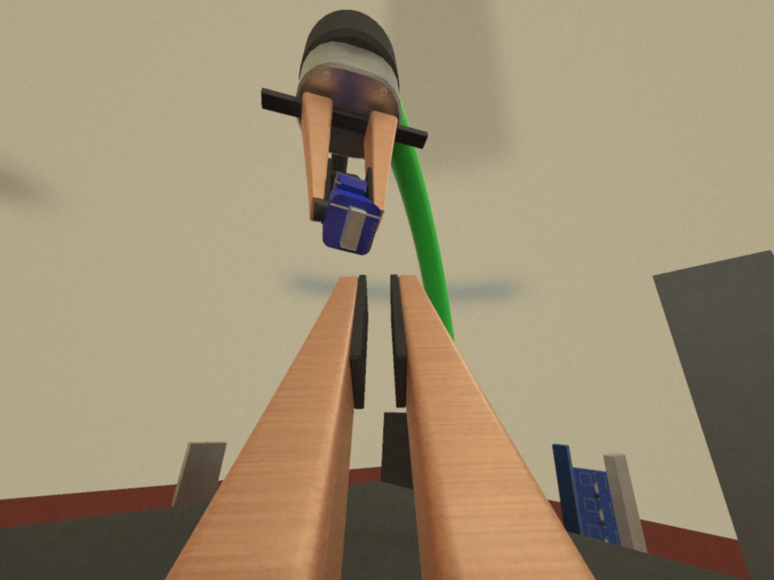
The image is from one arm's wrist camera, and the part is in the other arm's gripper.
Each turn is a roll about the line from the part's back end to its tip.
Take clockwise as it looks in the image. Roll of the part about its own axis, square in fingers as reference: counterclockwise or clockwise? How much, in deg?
5.8° clockwise

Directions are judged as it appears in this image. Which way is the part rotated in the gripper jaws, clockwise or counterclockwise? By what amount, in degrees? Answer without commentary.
5.8° clockwise

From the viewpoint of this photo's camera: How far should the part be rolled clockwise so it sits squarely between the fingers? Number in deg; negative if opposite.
-5.8
